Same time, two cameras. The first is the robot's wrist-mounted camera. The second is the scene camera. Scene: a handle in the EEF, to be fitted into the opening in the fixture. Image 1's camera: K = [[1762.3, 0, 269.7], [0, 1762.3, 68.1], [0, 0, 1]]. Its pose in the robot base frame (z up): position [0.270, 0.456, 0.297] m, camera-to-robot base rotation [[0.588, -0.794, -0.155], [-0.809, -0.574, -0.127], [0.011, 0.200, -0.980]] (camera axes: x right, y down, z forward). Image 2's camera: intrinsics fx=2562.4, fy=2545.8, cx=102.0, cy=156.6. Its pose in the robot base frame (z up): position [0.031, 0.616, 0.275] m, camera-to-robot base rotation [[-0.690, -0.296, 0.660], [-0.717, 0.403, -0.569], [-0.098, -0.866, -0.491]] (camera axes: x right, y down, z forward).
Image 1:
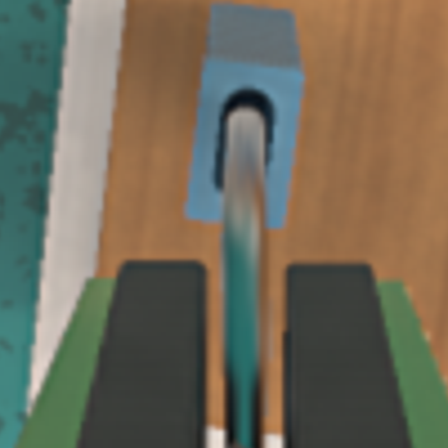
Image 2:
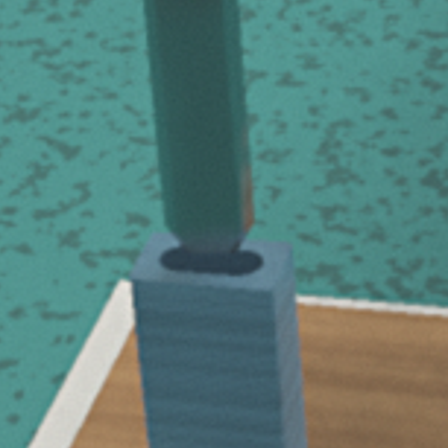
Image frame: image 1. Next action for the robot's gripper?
Twist the handle 9° clockwise, as seen from its rear end. Then slide it straight in.

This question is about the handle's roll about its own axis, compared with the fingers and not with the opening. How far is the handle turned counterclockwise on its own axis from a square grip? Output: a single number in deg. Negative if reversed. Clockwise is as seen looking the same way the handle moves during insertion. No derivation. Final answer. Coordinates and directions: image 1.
2
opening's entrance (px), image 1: (244, 145)
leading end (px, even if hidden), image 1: (246, 150)
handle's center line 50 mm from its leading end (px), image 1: (245, 299)
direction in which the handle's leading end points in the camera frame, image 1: [-0.01, -0.21, 0.98]
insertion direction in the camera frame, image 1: [-0.01, -0.20, 0.98]
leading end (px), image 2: (211, 248)
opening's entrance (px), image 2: (211, 260)
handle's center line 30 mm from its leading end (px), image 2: (193, 37)
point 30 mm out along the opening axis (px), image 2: (191, 50)
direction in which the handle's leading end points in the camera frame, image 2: [0.09, 0.87, 0.49]
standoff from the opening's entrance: 1.7 mm
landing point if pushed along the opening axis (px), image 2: (212, 259)
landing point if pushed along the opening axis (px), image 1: (246, 147)
